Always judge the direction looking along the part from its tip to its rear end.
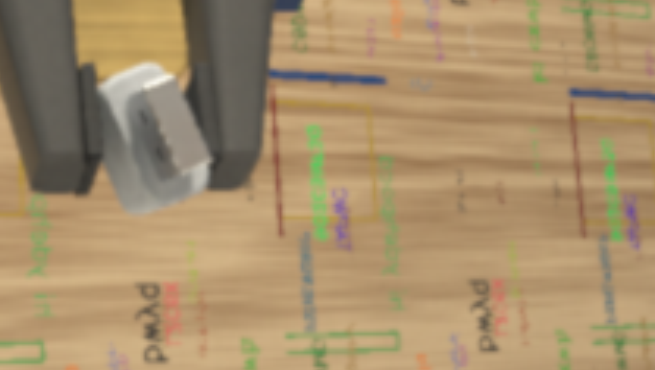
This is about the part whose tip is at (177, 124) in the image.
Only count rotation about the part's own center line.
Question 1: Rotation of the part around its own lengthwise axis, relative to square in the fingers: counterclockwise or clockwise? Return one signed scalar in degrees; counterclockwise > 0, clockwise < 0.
+22.5
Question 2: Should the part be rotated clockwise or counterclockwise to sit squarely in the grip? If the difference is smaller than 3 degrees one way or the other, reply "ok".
clockwise
